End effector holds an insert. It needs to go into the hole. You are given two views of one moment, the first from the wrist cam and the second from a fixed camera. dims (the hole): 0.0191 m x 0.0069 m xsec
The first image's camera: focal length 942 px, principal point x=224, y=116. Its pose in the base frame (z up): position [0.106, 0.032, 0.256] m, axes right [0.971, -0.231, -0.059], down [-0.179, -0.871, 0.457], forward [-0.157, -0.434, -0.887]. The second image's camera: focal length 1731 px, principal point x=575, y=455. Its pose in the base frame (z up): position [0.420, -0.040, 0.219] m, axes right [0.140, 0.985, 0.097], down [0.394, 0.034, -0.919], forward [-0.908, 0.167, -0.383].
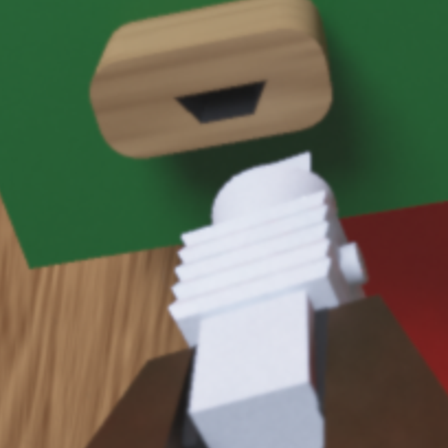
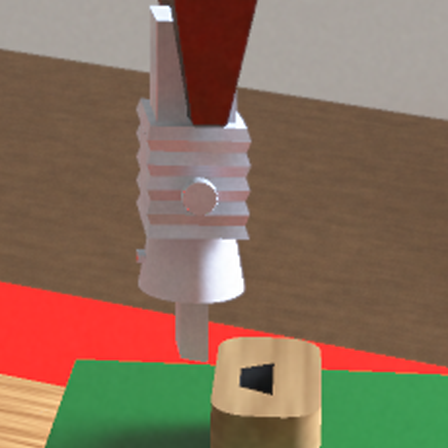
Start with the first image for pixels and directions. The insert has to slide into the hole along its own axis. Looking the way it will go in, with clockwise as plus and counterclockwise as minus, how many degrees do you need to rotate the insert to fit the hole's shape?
+9°

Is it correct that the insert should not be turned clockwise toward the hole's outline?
No

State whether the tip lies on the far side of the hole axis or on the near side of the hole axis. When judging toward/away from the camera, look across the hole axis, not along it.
Far side

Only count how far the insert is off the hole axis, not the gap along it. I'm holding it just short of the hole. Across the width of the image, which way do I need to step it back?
To the left.
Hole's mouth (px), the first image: x=223, y=104
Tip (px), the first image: x=275, y=175
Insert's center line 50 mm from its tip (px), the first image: x=270, y=351
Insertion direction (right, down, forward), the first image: [0.06, -0.46, 0.89]
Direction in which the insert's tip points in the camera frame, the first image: [0.06, -0.46, 0.88]
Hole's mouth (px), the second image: x=256, y=378
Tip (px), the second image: x=190, y=350
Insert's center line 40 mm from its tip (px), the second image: x=192, y=153
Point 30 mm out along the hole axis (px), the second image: x=260, y=238
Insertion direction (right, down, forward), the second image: [-0.10, 0.92, 0.38]
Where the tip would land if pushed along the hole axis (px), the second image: x=190, y=388
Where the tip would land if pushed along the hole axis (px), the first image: x=275, y=154

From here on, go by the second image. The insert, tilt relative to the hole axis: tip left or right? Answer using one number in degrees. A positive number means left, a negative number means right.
0

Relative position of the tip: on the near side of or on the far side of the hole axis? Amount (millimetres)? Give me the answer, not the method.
Near side, 7.2 mm
